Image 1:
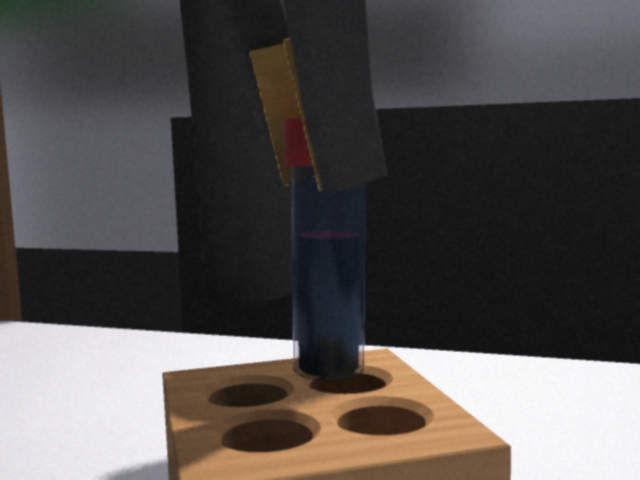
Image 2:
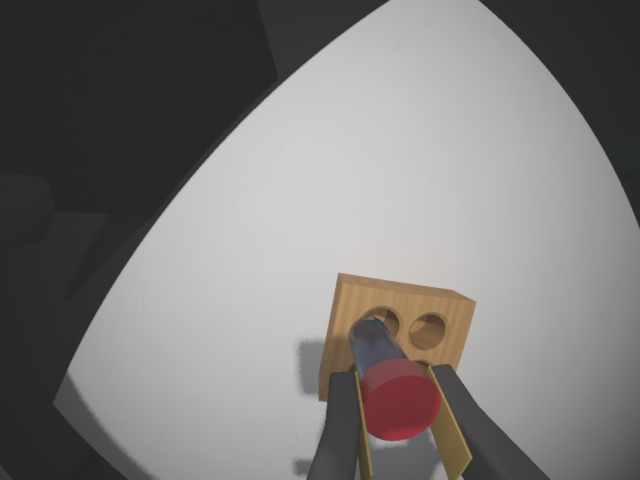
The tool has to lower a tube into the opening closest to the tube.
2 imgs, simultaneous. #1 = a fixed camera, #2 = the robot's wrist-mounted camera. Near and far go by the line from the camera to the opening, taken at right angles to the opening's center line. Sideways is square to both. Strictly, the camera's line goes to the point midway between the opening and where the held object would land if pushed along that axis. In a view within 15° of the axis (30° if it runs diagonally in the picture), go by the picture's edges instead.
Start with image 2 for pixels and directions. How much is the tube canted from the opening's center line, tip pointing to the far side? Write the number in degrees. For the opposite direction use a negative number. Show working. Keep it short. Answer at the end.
If it were straight, the tube would be seen about 24° from end-on
It's seen about 22° from end-on
Its rear end leans 24 - 22 = 2° to the near side, so its tip points to the far side
Answer: +2
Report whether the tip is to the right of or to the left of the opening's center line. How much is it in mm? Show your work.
Tip at (367, 334), opening at (380, 328)
Gap along the axis ≈ 0.5 mm
Pushed straight in, it lands at (367, 333)
Its miss has a component of 13.9 px left
Scale that way ≈ 1.81 px/mm
Offset = 13.9 / 1.81 = 7.7 mm
Answer: Left, 7.7 mm
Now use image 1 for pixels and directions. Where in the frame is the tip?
(328, 371)
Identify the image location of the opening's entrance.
(347, 378)
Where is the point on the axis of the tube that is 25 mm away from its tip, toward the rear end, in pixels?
(328, 290)
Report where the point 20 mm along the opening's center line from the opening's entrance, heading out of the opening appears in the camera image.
(345, 312)
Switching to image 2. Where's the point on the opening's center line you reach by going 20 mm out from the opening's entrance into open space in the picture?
(388, 342)
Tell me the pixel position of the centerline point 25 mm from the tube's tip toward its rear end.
(375, 351)
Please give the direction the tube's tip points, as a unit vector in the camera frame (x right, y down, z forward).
[0.01, -0.02, 1.00]
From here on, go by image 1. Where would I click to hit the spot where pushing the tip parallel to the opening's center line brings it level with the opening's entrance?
(328, 373)
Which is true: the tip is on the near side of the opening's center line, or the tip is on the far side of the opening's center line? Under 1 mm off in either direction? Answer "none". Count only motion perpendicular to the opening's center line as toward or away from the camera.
Far side
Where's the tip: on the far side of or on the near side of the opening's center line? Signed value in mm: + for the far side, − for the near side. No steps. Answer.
+5.3
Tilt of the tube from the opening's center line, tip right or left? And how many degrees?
Left, 2°
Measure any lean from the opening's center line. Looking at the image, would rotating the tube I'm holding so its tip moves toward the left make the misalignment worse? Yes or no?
Yes
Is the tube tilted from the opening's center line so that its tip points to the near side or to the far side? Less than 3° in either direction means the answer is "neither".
neither
